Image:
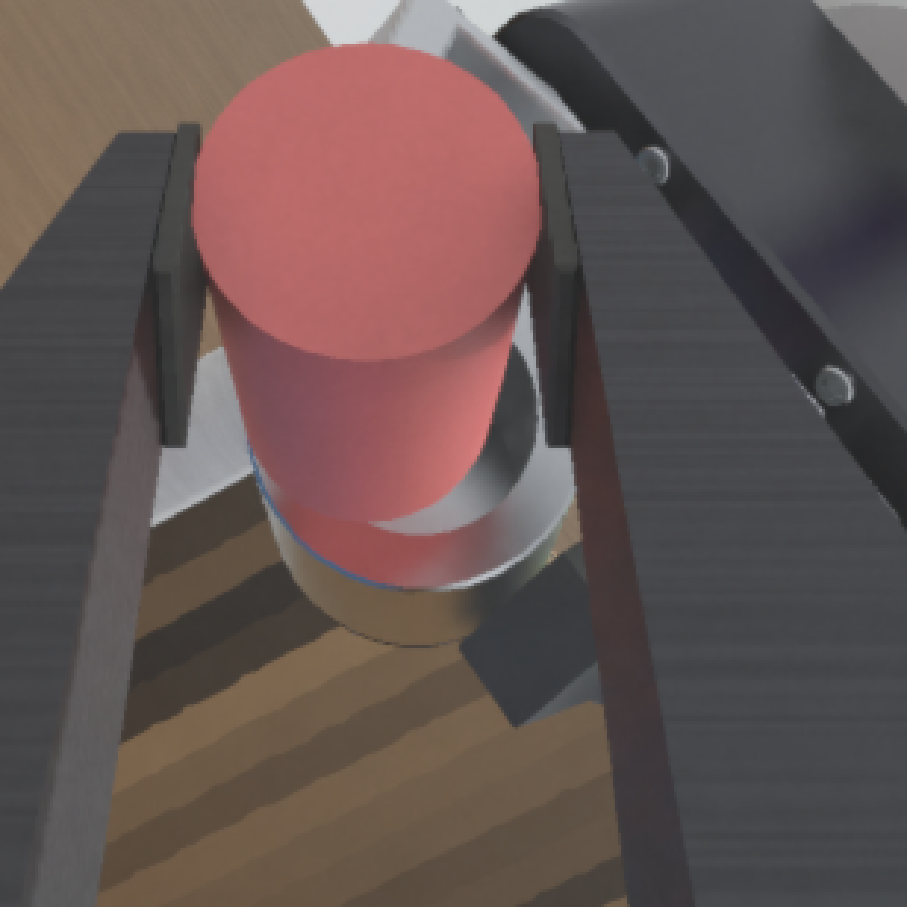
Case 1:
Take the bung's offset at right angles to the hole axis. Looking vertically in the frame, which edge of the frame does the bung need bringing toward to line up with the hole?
The top edge

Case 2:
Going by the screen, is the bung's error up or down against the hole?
The error is down on the screen.

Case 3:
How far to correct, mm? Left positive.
-4 mm

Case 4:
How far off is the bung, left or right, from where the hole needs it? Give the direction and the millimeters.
4 mm left

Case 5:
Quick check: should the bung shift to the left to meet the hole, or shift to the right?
It should shift to the right.

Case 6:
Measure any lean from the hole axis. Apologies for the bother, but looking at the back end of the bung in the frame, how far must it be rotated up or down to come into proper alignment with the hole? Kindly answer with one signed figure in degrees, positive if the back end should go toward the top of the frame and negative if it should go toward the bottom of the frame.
-8°

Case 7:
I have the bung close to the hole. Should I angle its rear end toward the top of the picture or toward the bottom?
Bottom

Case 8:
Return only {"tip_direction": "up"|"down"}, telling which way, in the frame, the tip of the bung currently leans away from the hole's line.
{"tip_direction": "down"}
